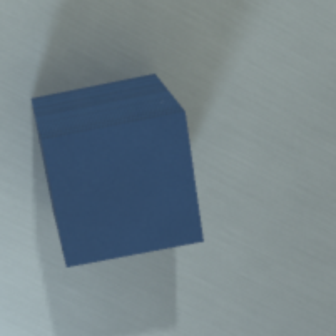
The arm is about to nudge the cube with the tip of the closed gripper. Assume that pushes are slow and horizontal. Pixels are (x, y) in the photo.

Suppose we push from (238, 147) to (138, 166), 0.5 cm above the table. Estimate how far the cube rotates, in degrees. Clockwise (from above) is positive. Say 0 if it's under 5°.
18
